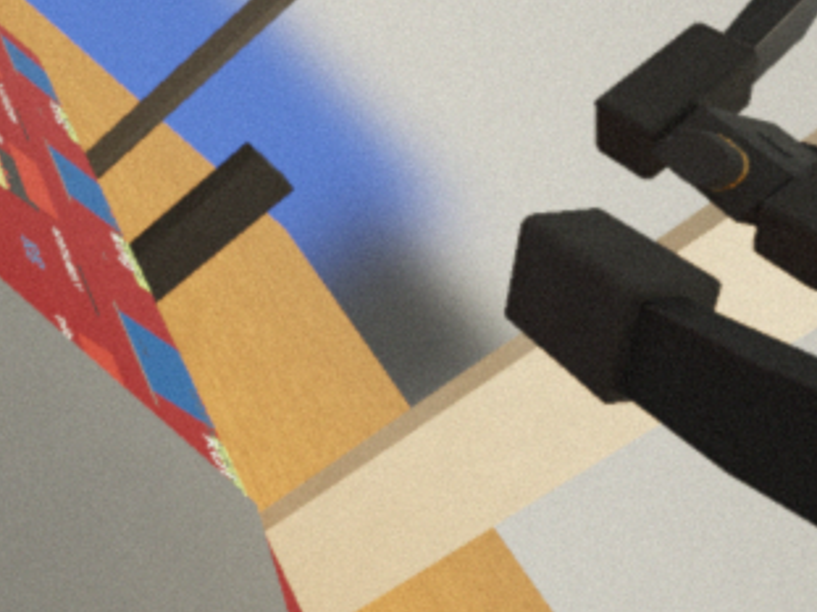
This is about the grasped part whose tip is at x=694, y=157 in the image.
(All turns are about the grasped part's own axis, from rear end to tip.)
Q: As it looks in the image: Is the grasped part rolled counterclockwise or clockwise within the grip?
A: clockwise
